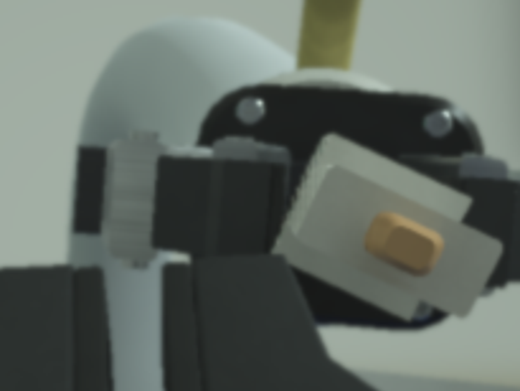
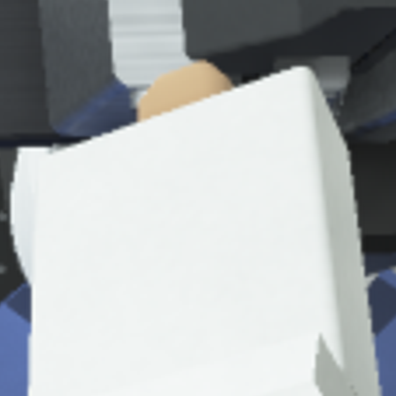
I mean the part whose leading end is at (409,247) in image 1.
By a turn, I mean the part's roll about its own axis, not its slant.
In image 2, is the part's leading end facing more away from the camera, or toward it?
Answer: away
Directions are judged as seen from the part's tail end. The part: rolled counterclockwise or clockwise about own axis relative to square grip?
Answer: counterclockwise
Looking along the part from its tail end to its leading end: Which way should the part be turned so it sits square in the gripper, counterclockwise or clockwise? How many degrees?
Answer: clockwise, 21°
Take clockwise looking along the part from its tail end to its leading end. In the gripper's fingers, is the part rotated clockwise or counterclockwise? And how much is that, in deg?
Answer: counterclockwise, 21°
